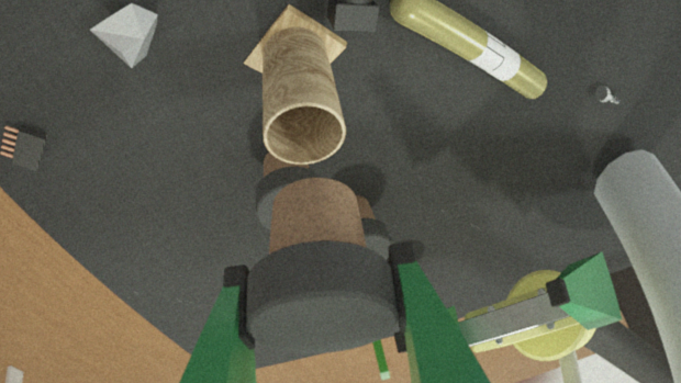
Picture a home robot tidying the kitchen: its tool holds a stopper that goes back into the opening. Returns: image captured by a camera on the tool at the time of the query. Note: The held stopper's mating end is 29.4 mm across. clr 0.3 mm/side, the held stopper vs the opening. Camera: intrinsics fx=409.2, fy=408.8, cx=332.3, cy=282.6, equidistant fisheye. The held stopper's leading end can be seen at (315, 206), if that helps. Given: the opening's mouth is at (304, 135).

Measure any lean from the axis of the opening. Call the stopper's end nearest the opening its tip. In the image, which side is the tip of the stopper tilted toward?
Right
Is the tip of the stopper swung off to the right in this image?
Yes.
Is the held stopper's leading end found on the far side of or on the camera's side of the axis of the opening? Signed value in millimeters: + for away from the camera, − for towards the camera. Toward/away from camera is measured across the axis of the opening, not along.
-4.2
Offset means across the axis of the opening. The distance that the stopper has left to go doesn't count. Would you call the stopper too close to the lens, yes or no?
Yes
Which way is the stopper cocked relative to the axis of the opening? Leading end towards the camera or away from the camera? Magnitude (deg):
1° away
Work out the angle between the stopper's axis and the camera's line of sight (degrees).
50
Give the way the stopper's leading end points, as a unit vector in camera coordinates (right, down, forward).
[-0.07, -0.87, 0.48]
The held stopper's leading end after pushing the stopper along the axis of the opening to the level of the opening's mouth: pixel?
(304, 127)
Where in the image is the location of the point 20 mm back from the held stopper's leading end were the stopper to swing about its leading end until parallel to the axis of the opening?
(321, 259)
